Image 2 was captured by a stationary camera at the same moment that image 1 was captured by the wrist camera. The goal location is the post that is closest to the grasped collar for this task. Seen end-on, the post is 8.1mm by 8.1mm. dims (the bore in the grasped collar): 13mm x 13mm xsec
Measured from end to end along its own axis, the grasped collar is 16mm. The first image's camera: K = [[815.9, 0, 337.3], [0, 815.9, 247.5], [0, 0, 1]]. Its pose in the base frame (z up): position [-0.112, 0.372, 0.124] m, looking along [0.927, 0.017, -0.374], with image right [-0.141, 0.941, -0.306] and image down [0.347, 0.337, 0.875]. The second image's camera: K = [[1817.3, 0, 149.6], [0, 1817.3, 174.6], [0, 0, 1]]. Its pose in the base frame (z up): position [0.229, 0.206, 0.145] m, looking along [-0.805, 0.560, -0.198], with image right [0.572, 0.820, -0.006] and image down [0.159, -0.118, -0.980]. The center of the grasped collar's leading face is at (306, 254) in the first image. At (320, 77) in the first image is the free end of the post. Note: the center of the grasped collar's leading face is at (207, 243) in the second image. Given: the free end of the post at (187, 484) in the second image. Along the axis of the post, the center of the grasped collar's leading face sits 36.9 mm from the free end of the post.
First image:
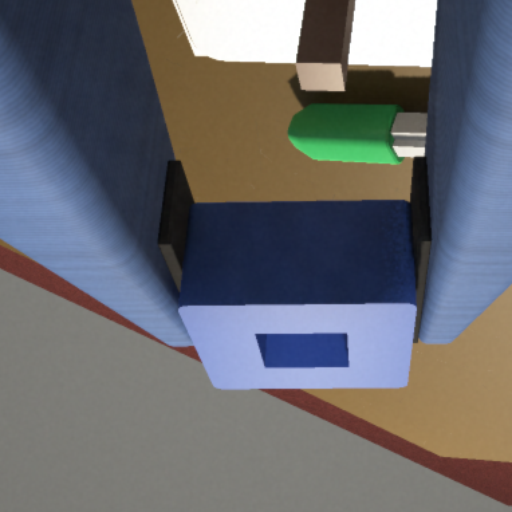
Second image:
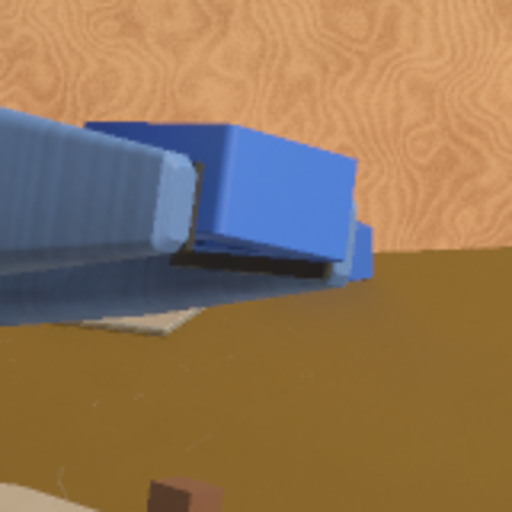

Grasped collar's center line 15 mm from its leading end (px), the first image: (304, 343)
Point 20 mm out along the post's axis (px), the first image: (307, 173)
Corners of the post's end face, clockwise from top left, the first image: (295, 62), (340, 63), (344, 91), (301, 90)
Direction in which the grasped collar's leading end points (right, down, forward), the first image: [0.00, -0.87, 0.50]
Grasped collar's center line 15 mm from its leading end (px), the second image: (220, 148)
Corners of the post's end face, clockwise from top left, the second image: (150, 480), (183, 476), (224, 488), (191, 492)
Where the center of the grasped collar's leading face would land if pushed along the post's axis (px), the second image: (177, 476)
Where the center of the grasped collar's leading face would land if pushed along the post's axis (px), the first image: (332, 63)
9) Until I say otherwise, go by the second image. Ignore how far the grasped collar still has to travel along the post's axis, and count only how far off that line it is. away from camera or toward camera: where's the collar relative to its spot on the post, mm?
away from camera, 5 mm
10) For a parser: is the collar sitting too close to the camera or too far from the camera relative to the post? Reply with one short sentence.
It is too far from the camera.
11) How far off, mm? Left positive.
2 mm
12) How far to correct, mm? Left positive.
-2 mm
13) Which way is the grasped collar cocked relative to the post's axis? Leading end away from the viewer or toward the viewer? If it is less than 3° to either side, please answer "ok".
Toward
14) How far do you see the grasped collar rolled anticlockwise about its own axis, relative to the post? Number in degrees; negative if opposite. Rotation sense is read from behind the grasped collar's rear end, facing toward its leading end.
-4
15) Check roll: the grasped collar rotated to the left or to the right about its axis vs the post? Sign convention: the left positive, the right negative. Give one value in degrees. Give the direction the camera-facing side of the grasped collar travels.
4
